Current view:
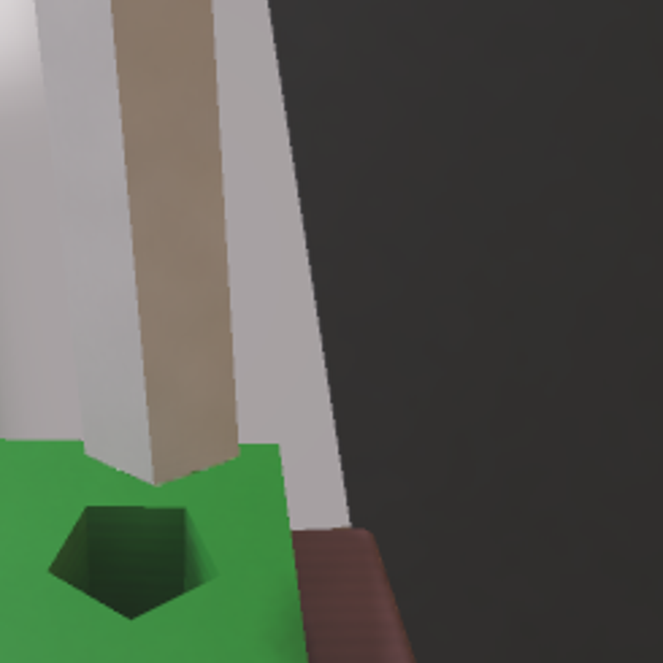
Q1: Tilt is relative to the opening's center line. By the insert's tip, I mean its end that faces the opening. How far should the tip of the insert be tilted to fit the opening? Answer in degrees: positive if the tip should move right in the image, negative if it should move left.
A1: -4.5°

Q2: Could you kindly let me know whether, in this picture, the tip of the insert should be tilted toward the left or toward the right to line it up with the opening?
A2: The tip should be tilted toward the left.

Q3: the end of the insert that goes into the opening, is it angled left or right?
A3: right

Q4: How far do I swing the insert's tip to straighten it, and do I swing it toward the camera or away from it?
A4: 7.6°, away from the camera

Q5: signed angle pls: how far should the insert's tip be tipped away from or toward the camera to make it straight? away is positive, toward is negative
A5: +7.6°

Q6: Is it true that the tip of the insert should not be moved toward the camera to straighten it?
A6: Yes

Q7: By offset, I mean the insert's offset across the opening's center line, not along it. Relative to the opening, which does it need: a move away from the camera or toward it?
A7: toward

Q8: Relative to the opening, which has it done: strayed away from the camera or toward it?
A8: away

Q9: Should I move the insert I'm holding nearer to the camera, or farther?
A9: I should move it nearer.

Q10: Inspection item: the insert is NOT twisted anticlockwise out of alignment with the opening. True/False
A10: True

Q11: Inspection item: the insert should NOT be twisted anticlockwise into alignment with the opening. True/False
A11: False

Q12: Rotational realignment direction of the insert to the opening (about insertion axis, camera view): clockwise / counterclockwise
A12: counterclockwise

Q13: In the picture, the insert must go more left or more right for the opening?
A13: More left

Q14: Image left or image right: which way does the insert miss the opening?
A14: Image right

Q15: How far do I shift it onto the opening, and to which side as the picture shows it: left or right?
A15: 2 mm to the left
